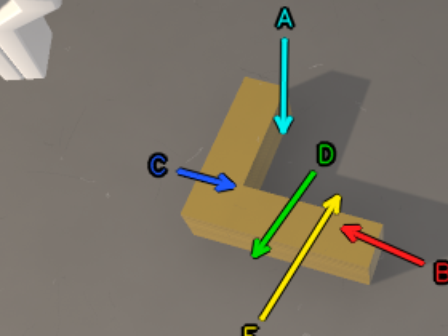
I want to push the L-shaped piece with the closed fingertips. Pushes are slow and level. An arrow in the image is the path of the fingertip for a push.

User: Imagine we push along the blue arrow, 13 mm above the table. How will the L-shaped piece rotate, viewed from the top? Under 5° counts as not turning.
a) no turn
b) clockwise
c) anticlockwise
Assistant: a
